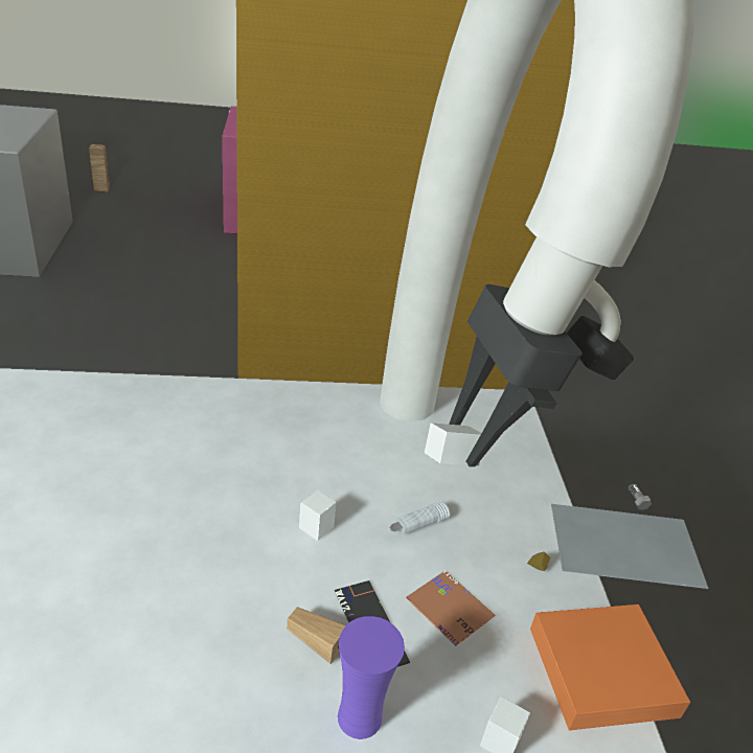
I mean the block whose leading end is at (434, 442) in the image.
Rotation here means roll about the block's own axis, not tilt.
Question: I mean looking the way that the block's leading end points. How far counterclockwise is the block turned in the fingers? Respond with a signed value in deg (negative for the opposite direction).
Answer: -25
